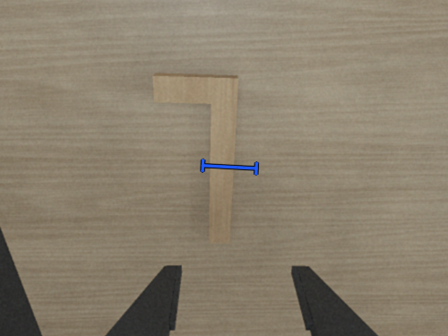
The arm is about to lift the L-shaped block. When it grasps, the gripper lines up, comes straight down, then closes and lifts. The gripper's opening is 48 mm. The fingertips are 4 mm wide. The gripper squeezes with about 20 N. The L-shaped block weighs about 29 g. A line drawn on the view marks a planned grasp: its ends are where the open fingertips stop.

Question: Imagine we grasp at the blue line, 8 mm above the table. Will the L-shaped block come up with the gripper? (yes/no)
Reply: yes
